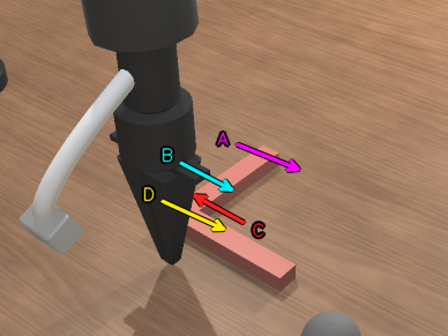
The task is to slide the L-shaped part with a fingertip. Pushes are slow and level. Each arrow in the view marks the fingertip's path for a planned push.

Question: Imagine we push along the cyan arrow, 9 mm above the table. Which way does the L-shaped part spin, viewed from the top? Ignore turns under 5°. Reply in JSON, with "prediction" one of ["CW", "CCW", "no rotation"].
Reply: {"prediction": "CW"}
